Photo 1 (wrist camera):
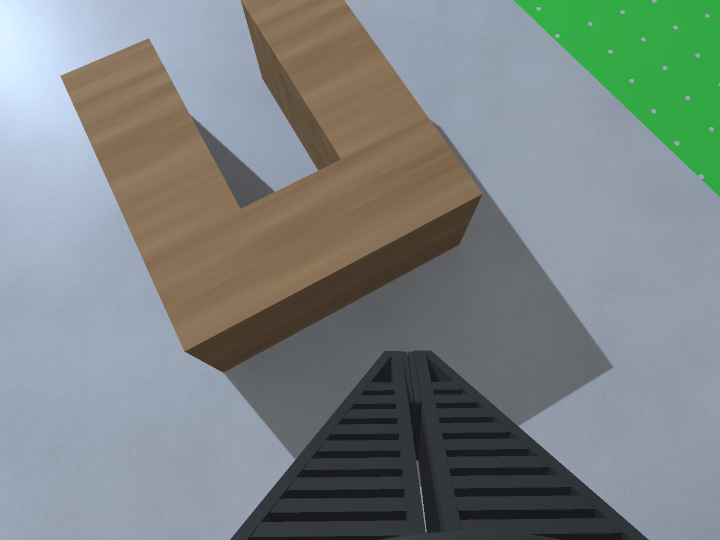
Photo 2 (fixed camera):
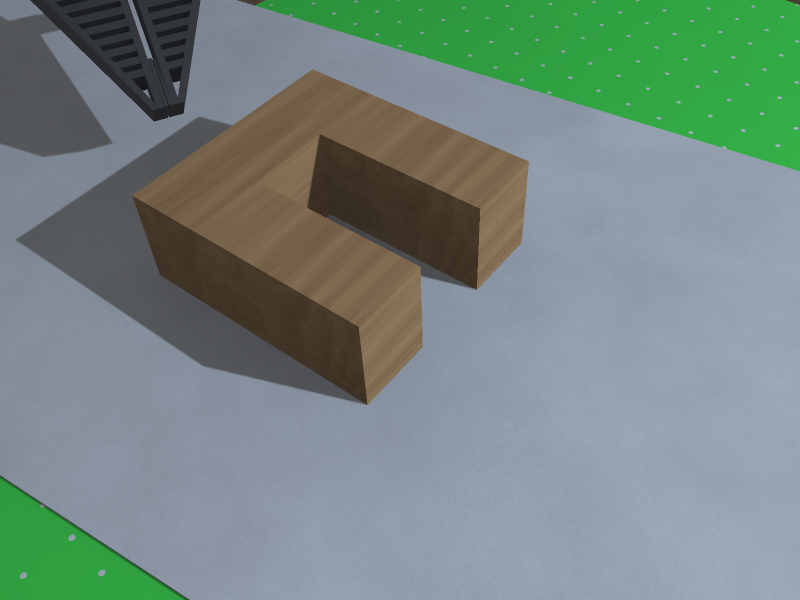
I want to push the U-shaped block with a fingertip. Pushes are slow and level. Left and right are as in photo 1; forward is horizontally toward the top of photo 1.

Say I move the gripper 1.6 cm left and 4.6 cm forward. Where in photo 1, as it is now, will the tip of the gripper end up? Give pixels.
[339, 201]

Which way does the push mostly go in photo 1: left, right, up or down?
up

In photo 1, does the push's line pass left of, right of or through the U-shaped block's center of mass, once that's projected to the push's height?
Right of it

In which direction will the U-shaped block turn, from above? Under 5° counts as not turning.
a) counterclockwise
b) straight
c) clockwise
a

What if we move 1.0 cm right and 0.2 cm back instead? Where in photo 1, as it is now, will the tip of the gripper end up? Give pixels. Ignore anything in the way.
[448, 387]

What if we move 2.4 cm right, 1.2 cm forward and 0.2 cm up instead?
[507, 325]

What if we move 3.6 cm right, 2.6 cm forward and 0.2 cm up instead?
[550, 269]
